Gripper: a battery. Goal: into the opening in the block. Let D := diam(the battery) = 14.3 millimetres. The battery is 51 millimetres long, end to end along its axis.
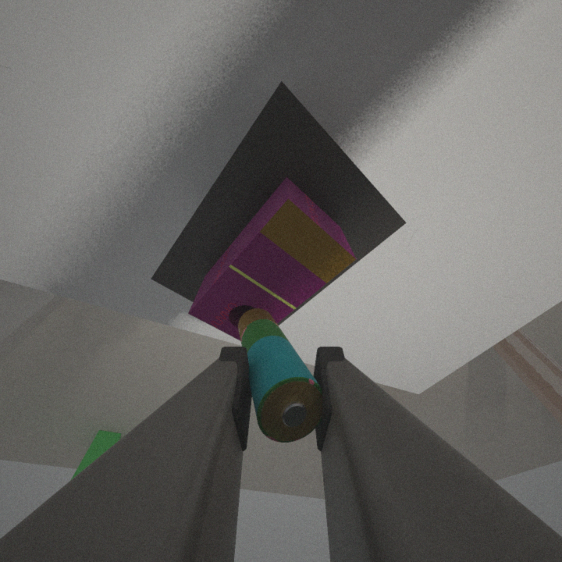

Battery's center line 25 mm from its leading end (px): (268, 353)
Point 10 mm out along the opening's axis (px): (242, 336)

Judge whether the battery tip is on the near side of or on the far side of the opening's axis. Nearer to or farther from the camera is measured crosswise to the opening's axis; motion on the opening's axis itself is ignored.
Near side

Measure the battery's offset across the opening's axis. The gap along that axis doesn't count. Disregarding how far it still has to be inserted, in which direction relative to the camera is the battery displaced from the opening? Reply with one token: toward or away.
toward
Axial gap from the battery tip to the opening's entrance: 6.6 mm

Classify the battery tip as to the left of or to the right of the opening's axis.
Right

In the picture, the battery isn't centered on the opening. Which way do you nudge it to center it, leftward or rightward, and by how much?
Leftward, 4.6 mm
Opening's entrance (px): (245, 318)
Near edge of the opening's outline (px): (247, 305)
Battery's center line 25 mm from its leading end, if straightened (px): (249, 384)

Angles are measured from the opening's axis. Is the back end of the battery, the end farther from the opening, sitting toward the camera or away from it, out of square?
Toward the camera

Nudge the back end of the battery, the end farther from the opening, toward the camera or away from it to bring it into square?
Away from it
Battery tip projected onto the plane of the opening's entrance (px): (257, 313)
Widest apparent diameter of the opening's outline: 34 px
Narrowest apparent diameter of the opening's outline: 24 px
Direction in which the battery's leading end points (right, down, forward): [-0.25, -0.16, 0.96]

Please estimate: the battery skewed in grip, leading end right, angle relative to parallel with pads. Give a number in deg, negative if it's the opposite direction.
-15

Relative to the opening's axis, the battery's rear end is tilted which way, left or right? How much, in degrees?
10 degrees right

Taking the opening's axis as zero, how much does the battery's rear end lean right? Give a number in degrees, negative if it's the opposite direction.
10
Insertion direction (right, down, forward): [0.00, -0.59, 0.81]
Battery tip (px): (256, 325)
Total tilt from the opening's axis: 30 degrees
